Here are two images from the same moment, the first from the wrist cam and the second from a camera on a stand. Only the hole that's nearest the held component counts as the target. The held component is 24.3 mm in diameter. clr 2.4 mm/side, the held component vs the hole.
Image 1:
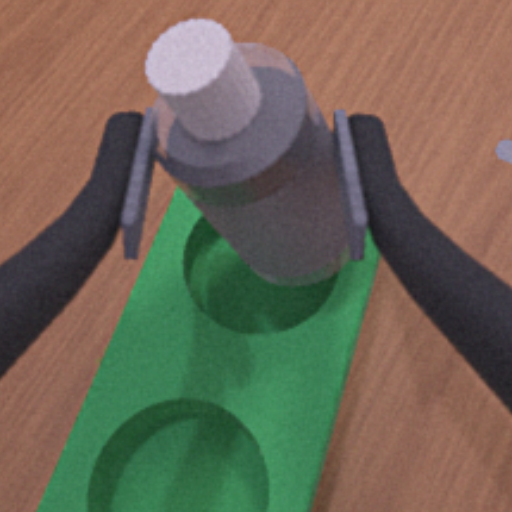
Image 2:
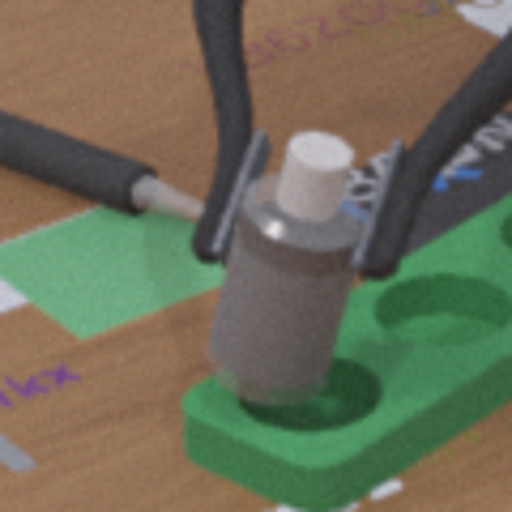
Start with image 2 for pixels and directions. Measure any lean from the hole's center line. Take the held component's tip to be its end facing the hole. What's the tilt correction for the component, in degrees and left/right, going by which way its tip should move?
13° right
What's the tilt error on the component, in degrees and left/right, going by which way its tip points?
13° left
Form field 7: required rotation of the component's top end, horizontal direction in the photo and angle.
Left, 13°
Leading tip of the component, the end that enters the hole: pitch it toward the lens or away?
Toward the lens
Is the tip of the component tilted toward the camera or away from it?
away
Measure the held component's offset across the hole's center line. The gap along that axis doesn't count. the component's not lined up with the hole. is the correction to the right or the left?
to the right
